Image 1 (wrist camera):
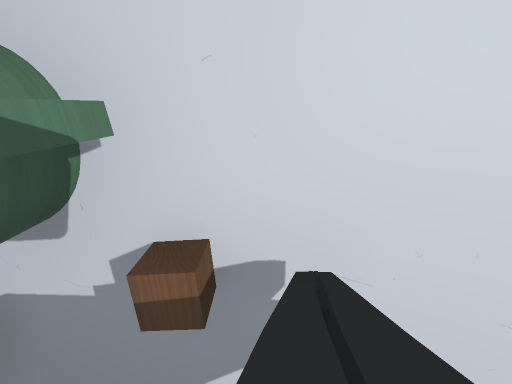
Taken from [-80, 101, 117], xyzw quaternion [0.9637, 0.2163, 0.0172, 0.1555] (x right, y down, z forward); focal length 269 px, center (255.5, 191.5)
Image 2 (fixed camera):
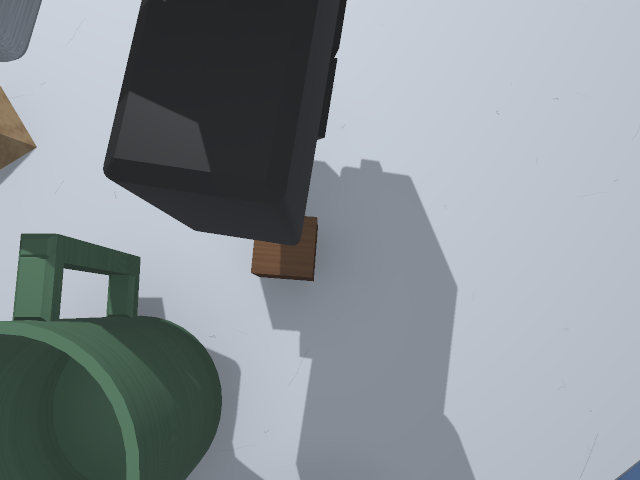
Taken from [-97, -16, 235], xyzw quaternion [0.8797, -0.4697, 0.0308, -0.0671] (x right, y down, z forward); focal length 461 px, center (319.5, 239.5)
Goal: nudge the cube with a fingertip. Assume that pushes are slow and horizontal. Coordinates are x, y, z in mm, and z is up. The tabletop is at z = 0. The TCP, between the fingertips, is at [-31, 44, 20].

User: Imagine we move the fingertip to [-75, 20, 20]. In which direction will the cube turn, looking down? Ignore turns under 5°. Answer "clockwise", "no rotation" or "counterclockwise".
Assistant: no rotation

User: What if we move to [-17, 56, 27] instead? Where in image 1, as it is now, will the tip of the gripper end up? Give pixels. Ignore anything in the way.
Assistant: [359, 286]

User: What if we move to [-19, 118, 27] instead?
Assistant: [458, 138]
